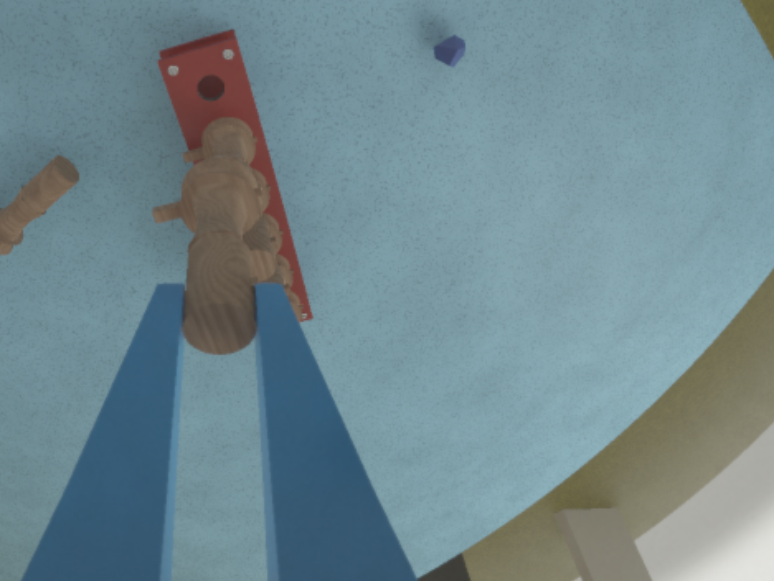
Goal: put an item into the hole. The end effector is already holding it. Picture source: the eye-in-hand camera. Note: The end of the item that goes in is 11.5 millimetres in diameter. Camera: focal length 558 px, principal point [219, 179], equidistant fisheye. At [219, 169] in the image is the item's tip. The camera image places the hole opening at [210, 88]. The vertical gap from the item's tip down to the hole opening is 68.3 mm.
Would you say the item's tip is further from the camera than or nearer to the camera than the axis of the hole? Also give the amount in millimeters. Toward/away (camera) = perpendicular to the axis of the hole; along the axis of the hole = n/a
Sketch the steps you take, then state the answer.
Tip at [219, 169], hole at [210, 88]
Gap along the axis ≈ 68.3 mm
Pushed straight in, it lands at [211, 95]
Its miss has a component of 7.6 px further from the camera
Scale that way ≈ 2.11 px/mm
Offset = 7.6 / 2.11 = 3.6 mm
So: 3.6 mm further

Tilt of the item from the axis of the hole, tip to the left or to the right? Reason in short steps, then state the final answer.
Tip at [219, 169]
50 mm back along its center line: [219, 262]
If it were straight, that would be at [229, 262]
The difference has a component of 10.4 px to the left
At about 3.87 px/mm, that's 10.4 / 3.87 = 2.7 mm
Its rear end leans asin(2.7 / 50) = 3° that way, so its tip points to the right
So: right

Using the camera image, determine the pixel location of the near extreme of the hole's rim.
[209, 75]

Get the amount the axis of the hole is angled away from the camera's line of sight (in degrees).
20
